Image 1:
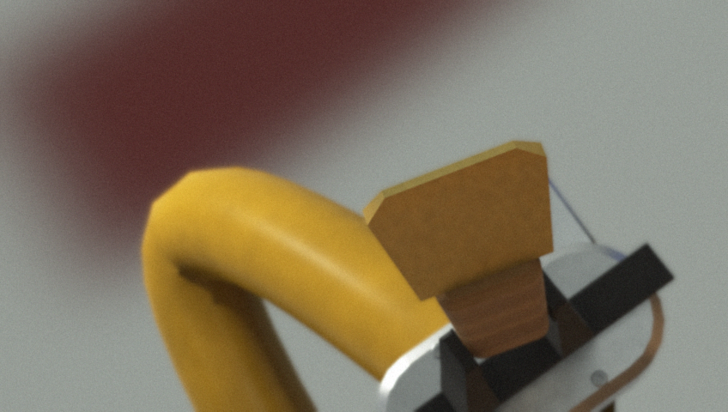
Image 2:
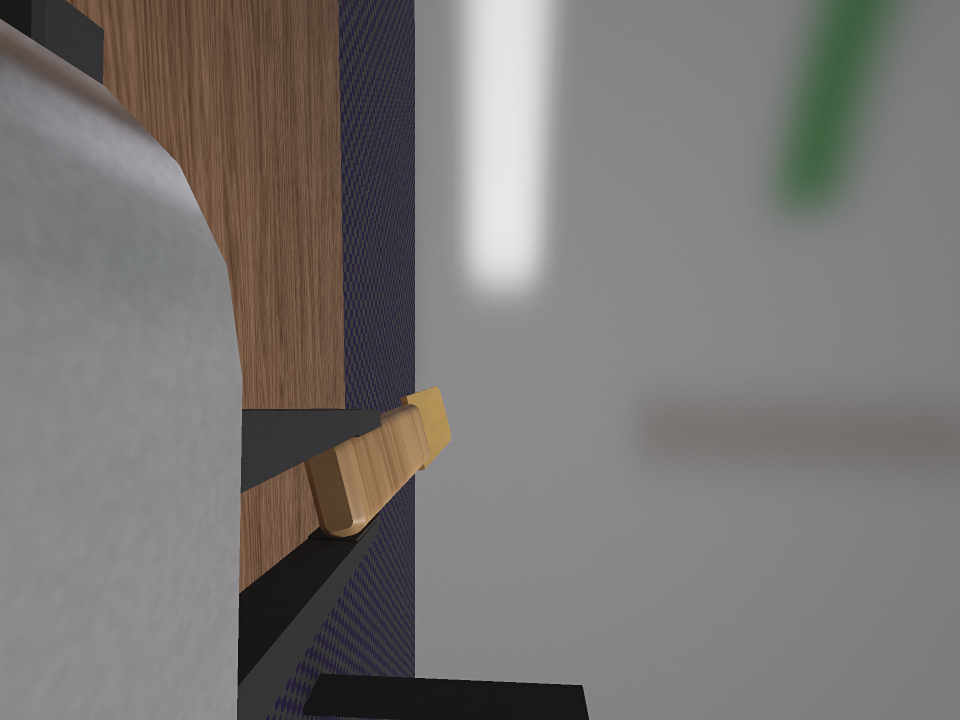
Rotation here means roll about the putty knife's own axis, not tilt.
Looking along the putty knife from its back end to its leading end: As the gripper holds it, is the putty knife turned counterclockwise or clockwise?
counterclockwise
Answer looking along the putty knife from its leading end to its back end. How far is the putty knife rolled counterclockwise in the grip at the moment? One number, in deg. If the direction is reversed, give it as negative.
-16
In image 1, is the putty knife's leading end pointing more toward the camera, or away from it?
toward
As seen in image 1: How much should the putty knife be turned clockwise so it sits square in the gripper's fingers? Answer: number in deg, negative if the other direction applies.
-16
